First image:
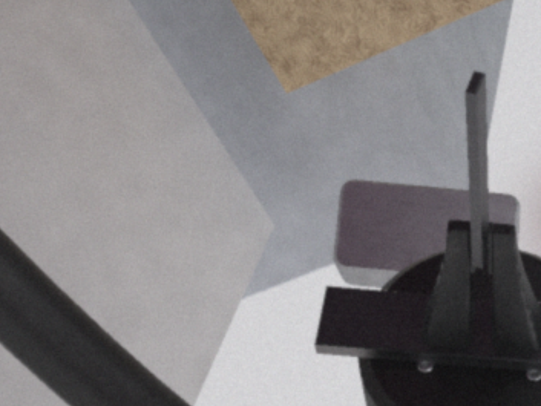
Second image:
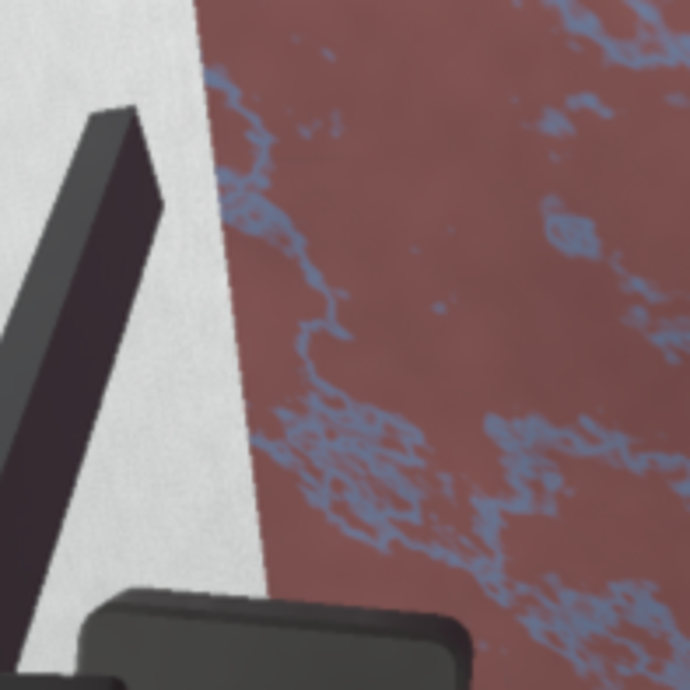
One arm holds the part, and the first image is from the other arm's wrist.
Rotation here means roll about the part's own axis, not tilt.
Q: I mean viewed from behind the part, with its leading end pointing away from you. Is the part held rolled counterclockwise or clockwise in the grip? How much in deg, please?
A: 11 degrees counterclockwise

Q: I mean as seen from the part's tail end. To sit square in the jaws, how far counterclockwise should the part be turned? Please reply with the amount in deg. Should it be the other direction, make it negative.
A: -11

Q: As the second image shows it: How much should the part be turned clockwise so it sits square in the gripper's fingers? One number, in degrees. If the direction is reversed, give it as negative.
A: +11

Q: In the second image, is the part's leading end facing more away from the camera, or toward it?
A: away
